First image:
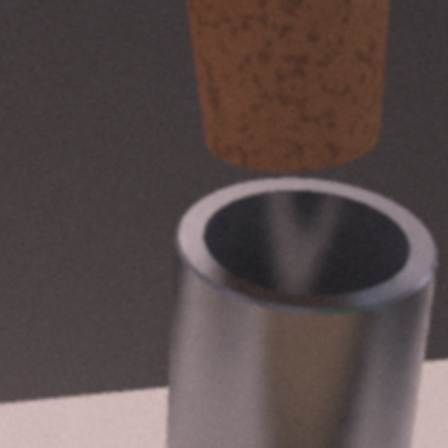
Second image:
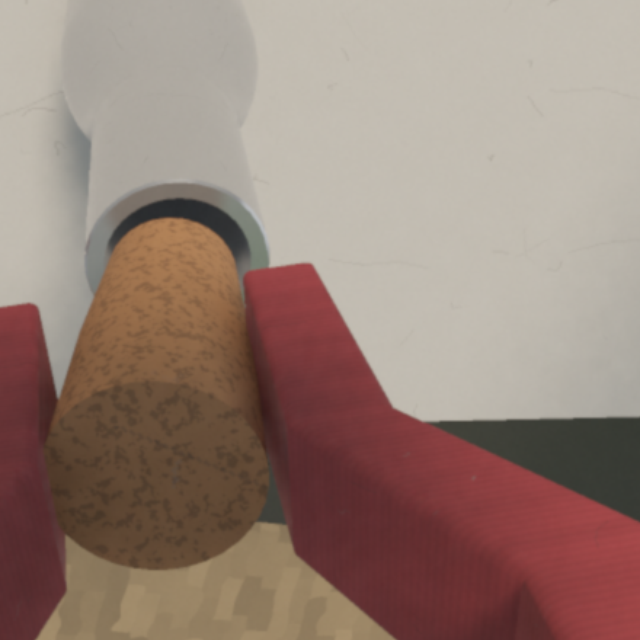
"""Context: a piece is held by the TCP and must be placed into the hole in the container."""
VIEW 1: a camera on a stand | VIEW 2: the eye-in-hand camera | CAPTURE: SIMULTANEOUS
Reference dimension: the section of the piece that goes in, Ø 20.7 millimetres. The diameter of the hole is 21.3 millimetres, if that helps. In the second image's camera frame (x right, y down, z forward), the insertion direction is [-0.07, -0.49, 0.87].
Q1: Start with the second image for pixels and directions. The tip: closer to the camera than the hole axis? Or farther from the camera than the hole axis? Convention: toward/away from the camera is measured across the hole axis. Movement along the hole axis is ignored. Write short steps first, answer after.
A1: The second image: tip at (172, 278), hole at (177, 263)
The first image: tip at (292, 135), hole at (307, 240)
Let g be the gap along the axis, d the offset away from the second image's camera, and s the offset to the right in the second image
s ≈ -1.0 mm
In the second image it looks 1.9 mm out along the axis: 0.51 g + 0.86 d + 0.01 s = 1.9
In the first image it looks 10.1 mm out along the axis: 0.87 g - 0.44 d + 0.2 s = 10.1
Solving: g = 10.0 mm, d = -3.7 mm
Answer: closer
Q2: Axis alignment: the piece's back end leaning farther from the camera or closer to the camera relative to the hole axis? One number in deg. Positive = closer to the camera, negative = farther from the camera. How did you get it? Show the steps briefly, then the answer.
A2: If it were straight, the piece would be seen about 32° from end-on
It's seen about 26° from end-on
Its back end leans 32 - 26 = 6° closer to the camera, so its tip points farther from the camera
Answer: 6
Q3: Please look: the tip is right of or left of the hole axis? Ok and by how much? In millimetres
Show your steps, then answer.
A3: Tip at (172, 278), hole at (177, 263)
Gap along the axis ≈ 9.9 mm
Pushed straight in, it lands at (169, 241)
Its miss has a component of 6.8 px left
Scale that way ≈ 6.97 px/mm
Offset = 6.8 / 6.97 = 1.0 mm
Answer: 1.0 mm left
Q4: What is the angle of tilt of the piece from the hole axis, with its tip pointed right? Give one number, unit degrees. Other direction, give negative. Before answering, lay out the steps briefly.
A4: Tip at (172, 278)
30 mm back along its center line: (161, 400)
If it were straight, that would be at (183, 423)
The difference has a component of 20.6 px left
At about 9.26 px/mm, that's 20.6 / 9.26 = 2.2 mm
Its back end leans asin(2.2 / 30) = 4° that way, so its tip points right
Answer: 4
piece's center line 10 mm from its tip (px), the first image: (289, 36)
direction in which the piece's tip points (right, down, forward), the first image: [0.04, 0.78, 0.63]
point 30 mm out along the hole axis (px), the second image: (189, 392)
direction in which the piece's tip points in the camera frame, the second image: [0.01, -0.40, 0.92]
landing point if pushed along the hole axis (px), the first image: (284, 224)
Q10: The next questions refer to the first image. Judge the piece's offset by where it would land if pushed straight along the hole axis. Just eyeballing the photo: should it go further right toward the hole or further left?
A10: It should go further right.
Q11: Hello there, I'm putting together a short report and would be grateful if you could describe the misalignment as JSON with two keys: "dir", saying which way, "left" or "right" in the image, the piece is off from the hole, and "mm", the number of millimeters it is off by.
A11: {"dir": "left", "mm": 2.4}
